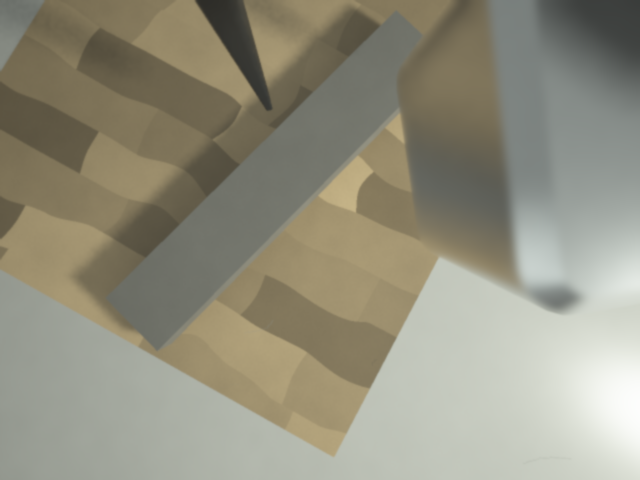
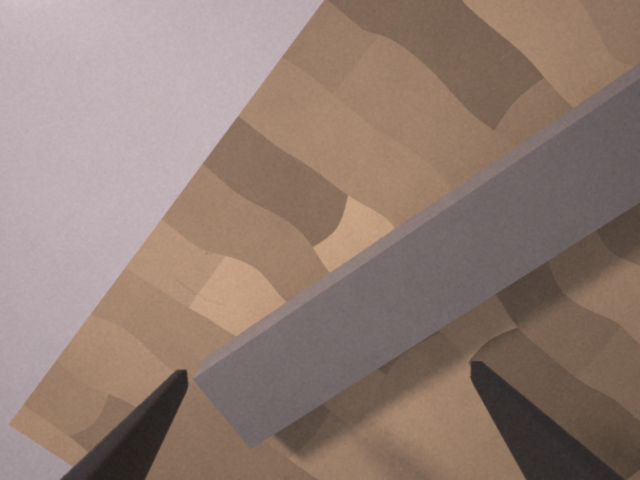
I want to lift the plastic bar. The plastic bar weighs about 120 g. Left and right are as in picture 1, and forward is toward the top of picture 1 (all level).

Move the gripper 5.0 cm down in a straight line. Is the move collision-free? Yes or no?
No
